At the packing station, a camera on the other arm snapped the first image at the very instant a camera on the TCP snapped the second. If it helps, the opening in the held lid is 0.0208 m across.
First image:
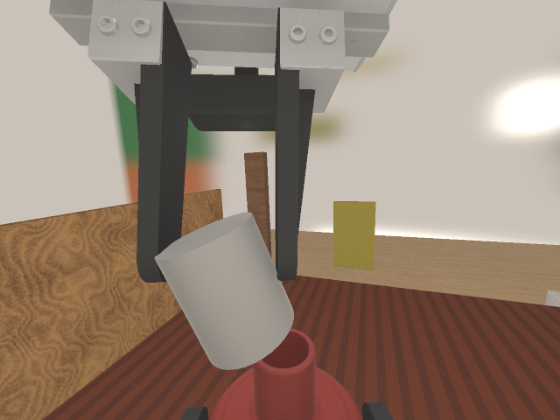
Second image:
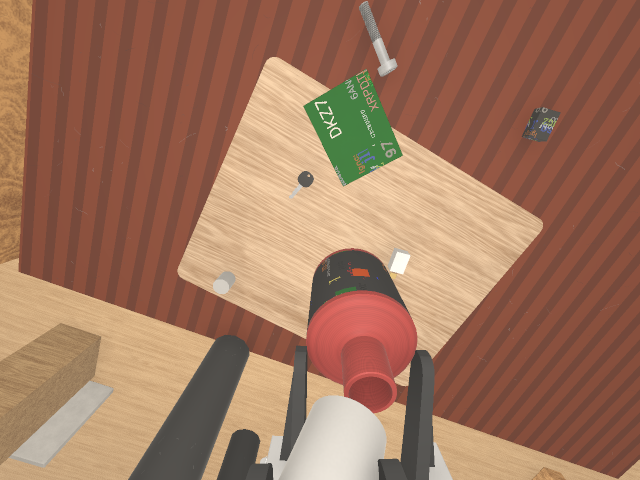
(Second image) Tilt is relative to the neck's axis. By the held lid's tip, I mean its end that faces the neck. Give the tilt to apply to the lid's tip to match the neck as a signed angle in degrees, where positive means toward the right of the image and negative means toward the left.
-20.1°

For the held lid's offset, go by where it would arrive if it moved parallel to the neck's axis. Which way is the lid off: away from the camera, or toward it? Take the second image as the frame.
away

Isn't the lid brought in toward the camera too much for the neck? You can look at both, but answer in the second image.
No

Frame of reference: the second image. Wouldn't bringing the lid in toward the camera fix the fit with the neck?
Yes

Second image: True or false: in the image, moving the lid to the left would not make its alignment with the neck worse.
False

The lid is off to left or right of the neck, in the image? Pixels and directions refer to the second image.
Left
